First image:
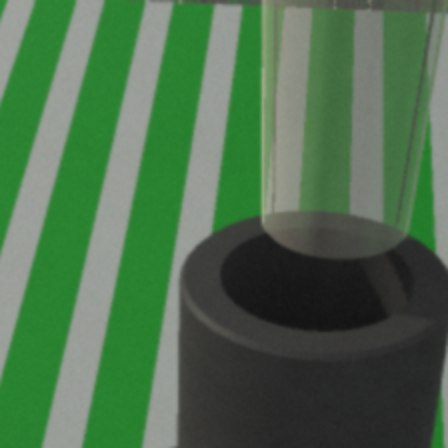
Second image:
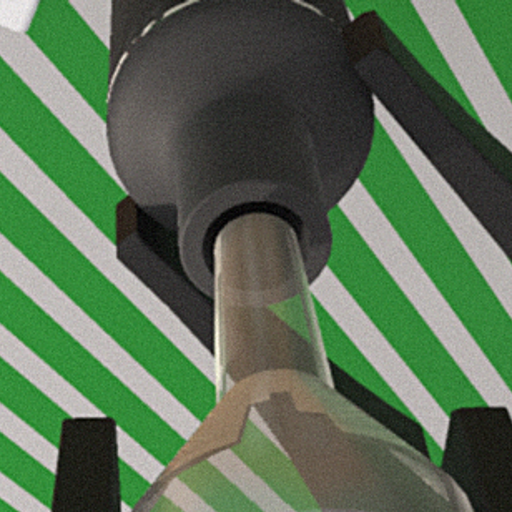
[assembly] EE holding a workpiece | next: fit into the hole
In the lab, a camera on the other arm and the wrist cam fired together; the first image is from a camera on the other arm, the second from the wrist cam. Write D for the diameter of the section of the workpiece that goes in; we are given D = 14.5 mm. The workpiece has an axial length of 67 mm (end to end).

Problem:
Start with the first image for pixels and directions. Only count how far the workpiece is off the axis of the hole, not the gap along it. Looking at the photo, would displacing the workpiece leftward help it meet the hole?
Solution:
Yes
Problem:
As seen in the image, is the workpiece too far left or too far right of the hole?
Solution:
Too far right
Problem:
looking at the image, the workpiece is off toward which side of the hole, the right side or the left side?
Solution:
the right side
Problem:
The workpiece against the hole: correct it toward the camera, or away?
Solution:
toward the camera
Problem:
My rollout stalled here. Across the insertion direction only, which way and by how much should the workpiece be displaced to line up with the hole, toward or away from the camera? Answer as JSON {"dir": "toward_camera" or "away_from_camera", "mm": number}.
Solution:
{"dir": "toward_camera", "mm": 2.2}
